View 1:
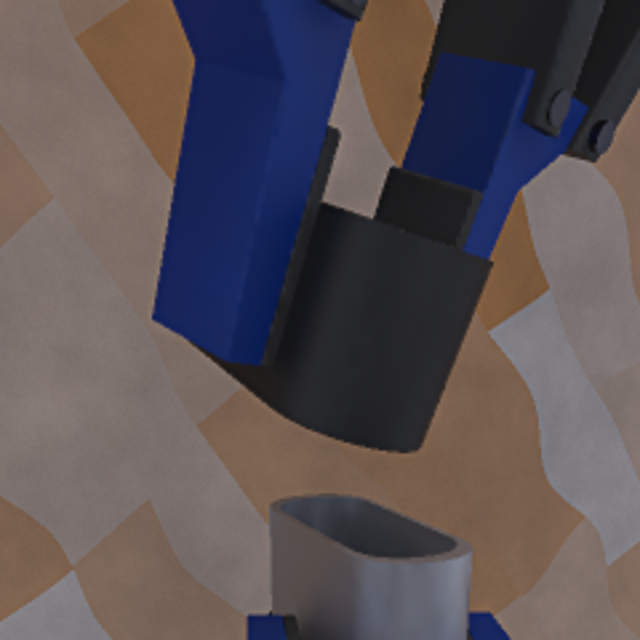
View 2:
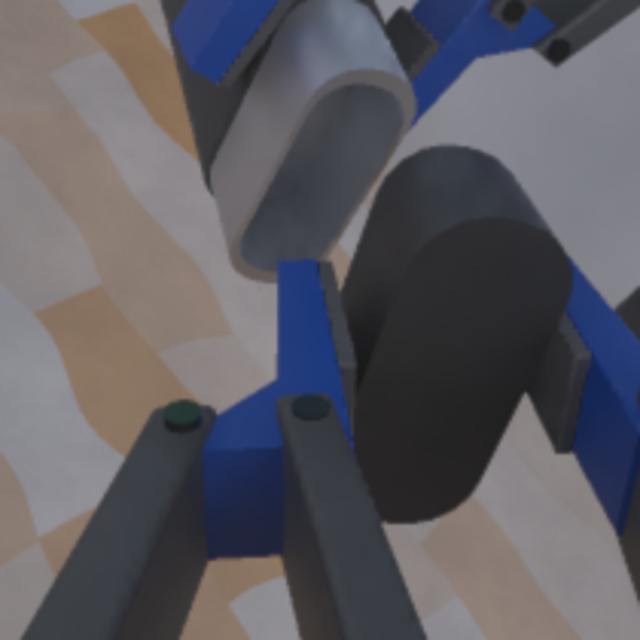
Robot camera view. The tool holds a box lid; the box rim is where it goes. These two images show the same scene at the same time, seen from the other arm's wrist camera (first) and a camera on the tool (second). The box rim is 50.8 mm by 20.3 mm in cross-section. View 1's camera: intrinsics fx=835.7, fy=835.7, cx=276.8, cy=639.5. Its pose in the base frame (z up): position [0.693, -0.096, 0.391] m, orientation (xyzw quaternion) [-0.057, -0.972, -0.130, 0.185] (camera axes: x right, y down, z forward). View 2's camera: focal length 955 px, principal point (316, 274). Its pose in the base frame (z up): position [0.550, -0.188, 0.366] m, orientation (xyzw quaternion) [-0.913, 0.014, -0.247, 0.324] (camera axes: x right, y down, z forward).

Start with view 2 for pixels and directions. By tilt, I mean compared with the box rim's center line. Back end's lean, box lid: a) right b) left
b

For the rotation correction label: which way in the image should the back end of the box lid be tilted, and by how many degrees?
Right, 2°

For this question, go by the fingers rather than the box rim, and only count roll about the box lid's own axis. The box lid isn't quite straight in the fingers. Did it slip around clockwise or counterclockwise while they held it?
It slipped around clockwise, 16 degrees.

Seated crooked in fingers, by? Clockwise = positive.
+16°

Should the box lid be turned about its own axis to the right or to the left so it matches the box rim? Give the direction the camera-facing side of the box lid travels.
Right

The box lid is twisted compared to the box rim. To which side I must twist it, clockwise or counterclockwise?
Clockwise

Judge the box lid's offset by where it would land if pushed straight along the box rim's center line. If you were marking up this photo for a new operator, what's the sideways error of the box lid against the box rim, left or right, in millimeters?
Right, 8.4 mm

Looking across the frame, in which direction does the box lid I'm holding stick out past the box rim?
To the right.

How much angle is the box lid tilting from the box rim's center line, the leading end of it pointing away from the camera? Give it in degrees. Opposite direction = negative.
19

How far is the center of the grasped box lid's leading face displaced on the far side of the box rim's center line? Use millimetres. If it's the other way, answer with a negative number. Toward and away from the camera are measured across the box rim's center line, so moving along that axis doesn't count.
8.9

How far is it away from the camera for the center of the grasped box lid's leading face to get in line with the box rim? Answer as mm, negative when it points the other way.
-8.9

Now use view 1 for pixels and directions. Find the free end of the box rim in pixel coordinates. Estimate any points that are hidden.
(360, 523)

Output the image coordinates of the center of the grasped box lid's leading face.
(292, 385)

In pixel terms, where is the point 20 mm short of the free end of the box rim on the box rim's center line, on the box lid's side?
(363, 404)

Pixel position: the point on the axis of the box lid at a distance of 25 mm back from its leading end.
(344, 216)

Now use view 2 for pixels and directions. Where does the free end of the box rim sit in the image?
(318, 186)

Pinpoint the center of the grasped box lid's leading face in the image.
(412, 294)

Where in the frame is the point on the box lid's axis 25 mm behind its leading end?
(444, 381)

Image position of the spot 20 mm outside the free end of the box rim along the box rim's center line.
(347, 265)

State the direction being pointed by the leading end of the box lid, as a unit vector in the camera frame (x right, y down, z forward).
[-0.10, -0.49, 0.86]

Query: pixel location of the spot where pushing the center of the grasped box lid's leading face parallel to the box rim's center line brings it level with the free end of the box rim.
(374, 201)

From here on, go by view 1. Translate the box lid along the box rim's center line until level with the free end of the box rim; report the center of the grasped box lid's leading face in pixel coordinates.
(294, 530)
